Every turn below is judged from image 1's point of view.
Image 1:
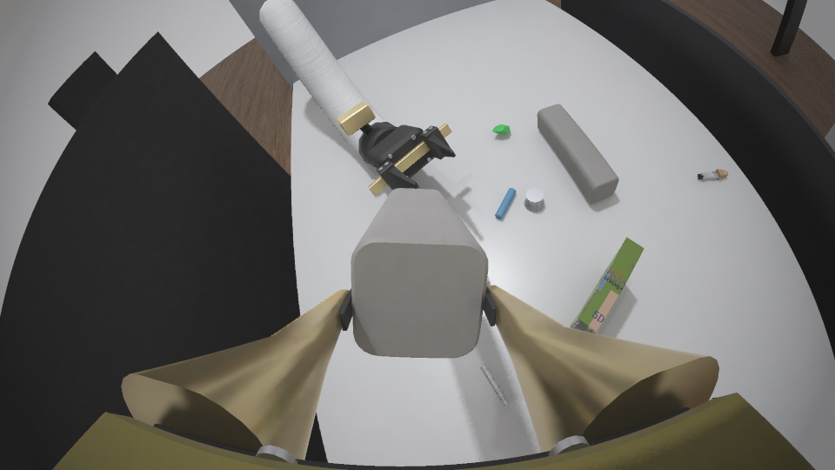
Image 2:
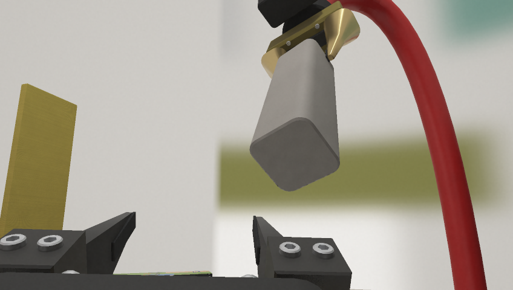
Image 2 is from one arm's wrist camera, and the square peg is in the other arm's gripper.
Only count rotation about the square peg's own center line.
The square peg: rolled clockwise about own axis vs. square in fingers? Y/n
Yes
